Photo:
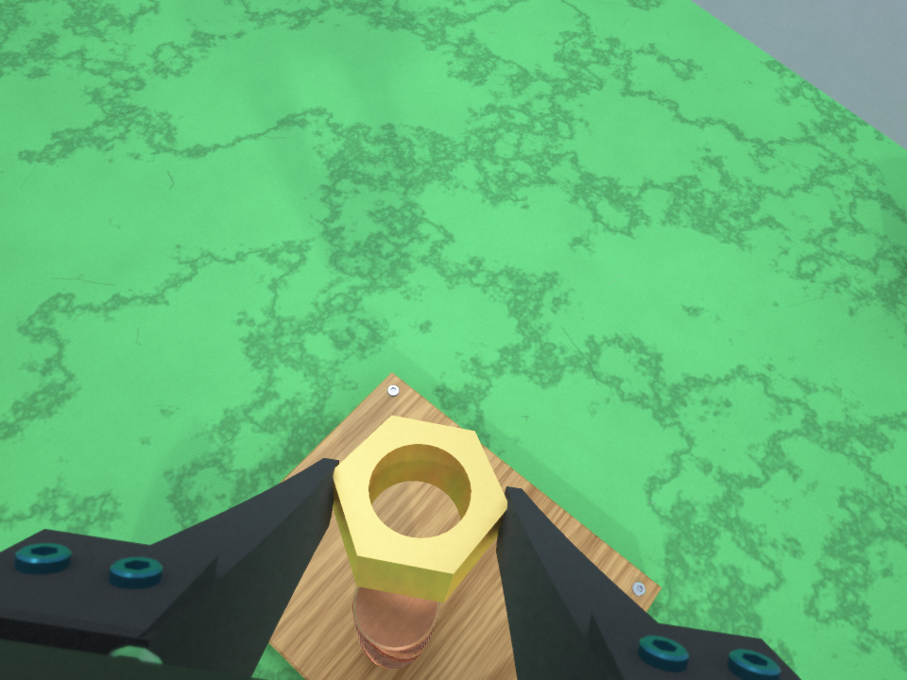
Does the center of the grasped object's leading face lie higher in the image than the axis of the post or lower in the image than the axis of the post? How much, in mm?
higher, 15 mm
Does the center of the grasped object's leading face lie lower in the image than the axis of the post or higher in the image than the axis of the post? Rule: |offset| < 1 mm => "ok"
higher
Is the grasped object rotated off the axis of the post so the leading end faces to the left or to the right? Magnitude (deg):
left, 2 deg
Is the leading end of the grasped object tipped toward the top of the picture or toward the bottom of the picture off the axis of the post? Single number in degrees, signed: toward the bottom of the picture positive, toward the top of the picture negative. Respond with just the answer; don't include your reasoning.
9
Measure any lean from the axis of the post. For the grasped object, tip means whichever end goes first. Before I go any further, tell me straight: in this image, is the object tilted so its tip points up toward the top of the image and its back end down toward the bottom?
No
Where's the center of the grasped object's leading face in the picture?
[414, 523]
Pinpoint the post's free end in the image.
[396, 603]
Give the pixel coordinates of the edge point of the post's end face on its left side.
[355, 602]
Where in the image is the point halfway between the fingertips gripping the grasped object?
[418, 504]
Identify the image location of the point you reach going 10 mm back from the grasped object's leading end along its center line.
[417, 503]
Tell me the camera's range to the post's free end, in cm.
16.5 cm
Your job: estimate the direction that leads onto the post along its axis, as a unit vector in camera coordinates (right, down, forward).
[-0.09, 0.49, 0.86]
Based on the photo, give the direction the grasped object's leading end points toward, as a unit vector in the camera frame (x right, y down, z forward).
[-0.12, 0.62, 0.77]
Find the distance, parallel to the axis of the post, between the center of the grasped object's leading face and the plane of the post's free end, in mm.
Can't tell exactly when looking along the axis: probably 0 to 13 mm. A look from the side would help.
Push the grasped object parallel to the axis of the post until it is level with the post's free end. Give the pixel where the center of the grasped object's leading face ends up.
[412, 533]
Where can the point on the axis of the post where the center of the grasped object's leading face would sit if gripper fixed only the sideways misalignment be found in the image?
[397, 596]
